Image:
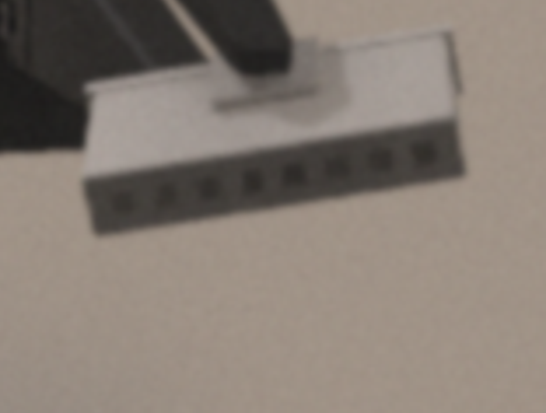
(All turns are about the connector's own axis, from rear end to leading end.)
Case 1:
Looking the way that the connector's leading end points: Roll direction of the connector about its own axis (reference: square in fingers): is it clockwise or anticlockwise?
Clockwise
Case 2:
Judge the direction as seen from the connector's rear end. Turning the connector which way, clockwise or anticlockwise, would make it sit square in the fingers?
Anticlockwise
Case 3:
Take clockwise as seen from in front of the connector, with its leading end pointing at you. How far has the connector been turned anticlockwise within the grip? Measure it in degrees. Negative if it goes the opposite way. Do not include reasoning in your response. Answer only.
13.3
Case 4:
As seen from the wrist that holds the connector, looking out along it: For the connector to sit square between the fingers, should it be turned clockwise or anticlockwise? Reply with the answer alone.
Anticlockwise
